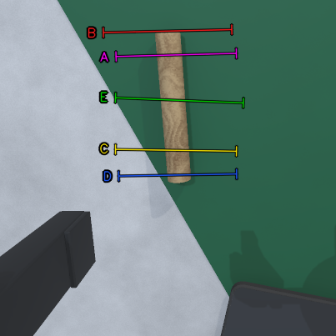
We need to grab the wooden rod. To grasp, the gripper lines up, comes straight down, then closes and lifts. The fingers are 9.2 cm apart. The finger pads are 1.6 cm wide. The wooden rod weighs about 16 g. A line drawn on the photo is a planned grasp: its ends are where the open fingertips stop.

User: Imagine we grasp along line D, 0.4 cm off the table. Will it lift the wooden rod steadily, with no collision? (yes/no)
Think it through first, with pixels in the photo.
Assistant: Open fingertips: (118, 176) and (236, 173)
Way in: clear.
The fingers overlap it by 1.3 cm from their tips.
Width at the pads: 1.6 cm
Once gripped, the pads press on it head-on.
Weight: about 16 g
Center of mass: (173, 109), 5.1 cm horizontally from the middle of where it's gripped
The pads can hold that.
Answer: yes
